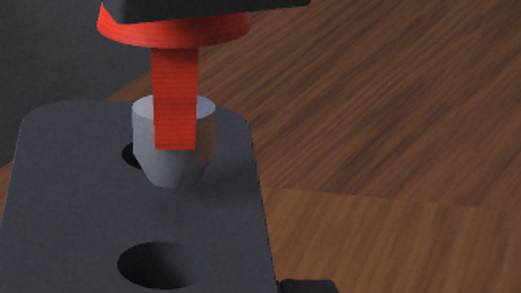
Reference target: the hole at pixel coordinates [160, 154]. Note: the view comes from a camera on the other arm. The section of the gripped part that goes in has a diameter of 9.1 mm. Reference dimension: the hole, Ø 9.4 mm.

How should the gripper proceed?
Swing the gripped part's tail end 4 degrees closer to the camera, pivoting on its tip. Move the gripped part 1.6 mm left and 10.6 mm farther from the camera. Then slide it straight in.
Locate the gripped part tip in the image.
(174, 177)
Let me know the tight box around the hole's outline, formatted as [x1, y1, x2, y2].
[121, 137, 199, 172]
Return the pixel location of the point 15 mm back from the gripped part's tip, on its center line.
(173, 50)
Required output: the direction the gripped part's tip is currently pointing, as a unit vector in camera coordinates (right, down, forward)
[0.01, 0.95, 0.31]
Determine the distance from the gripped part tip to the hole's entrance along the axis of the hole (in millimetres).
2.4 mm
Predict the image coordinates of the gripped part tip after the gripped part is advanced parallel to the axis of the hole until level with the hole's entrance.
(173, 197)
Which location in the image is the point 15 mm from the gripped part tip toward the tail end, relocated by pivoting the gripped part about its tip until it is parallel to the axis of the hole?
(178, 53)
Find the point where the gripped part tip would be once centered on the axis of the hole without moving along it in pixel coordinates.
(161, 136)
